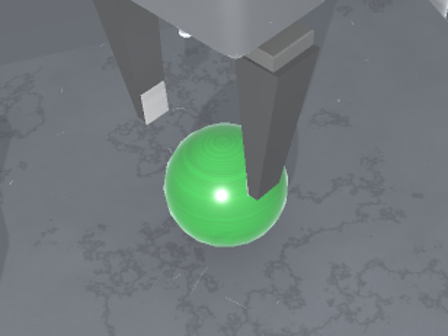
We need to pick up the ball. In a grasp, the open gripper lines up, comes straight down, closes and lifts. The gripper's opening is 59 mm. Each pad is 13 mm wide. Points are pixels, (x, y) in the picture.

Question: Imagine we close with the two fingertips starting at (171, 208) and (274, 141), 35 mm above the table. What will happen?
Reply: It's held firmly, and lifts cleanly.
